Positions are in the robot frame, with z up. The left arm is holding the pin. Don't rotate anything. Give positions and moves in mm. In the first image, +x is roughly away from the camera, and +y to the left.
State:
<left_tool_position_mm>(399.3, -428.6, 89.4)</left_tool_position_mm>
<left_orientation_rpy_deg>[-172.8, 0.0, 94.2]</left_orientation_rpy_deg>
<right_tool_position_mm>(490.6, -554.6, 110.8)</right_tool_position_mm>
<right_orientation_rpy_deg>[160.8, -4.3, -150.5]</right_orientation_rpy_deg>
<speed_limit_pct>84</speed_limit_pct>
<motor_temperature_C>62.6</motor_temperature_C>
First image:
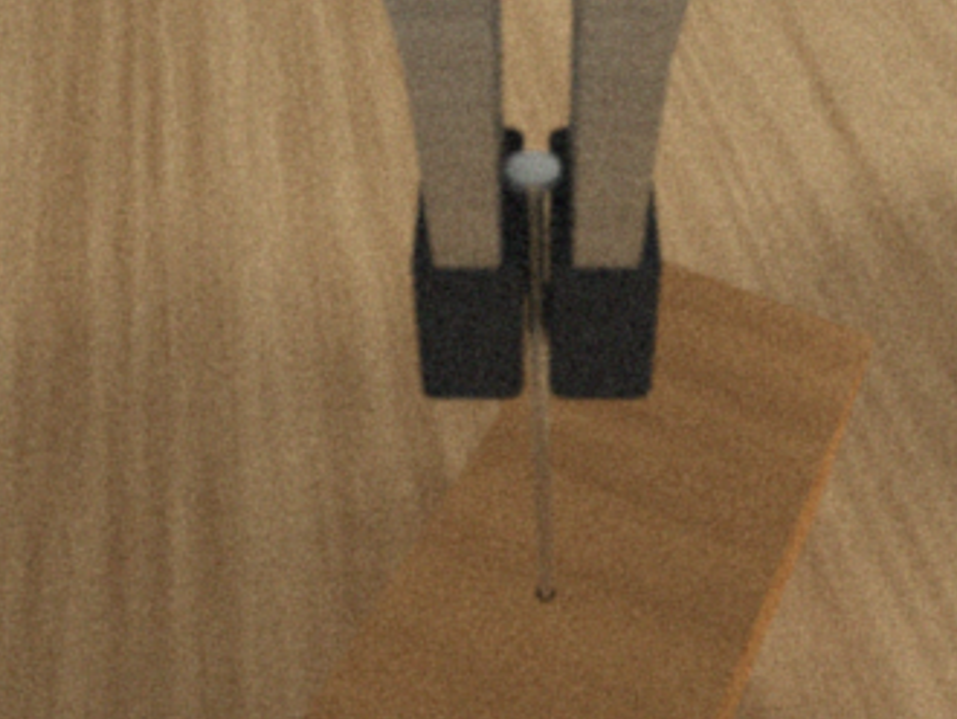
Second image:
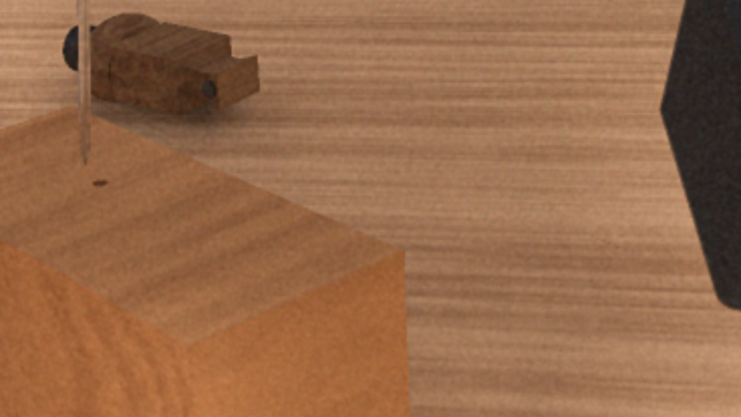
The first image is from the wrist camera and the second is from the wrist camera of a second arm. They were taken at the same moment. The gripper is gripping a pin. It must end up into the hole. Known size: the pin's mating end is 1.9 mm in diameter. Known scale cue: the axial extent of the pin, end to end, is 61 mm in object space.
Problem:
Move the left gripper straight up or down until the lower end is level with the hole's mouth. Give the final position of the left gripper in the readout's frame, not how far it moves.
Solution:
(399.3, -428.6, 86.4)
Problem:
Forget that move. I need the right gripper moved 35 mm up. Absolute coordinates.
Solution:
(490.6, -554.6, 145.8)
